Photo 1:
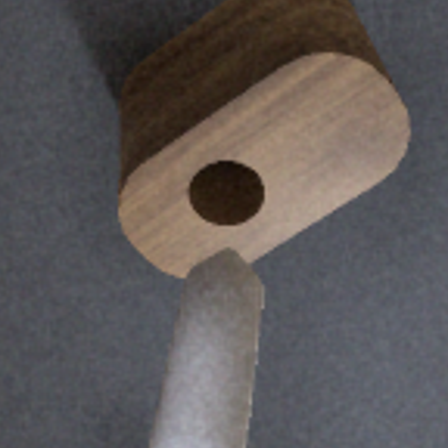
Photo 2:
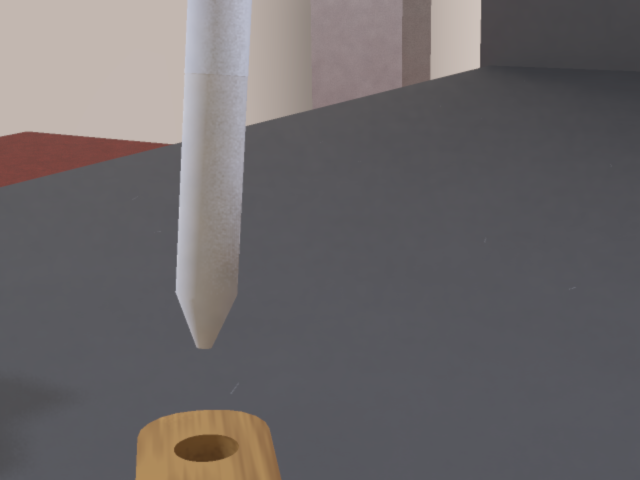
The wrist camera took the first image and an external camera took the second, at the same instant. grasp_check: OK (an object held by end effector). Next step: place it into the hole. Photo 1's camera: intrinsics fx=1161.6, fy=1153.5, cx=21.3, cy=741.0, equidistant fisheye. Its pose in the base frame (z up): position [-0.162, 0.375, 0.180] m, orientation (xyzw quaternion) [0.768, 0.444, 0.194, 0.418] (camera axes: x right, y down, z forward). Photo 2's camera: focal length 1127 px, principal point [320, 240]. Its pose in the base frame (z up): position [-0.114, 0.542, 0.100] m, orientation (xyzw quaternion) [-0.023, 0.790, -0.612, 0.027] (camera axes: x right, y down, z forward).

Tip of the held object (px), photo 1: [228, 255]
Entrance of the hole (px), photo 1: [226, 193]
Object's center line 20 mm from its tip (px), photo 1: [217, 328]
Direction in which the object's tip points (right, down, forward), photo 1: [0.21, -0.81, 0.55]
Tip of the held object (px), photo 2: [204, 347]
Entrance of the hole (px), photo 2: [206, 447]
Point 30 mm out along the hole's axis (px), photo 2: [200, 297]
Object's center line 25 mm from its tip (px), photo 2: [210, 214]
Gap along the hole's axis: 19.9 mm
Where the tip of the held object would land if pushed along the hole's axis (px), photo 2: [208, 445]
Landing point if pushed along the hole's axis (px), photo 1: [220, 195]
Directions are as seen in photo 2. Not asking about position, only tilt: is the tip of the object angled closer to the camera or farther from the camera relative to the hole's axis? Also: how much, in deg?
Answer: 6° closer
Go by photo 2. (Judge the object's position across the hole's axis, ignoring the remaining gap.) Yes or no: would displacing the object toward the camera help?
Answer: Yes
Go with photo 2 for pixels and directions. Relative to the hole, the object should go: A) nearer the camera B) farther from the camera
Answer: A
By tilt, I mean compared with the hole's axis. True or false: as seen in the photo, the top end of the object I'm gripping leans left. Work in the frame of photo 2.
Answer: False
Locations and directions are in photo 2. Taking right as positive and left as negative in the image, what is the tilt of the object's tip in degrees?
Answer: -5°
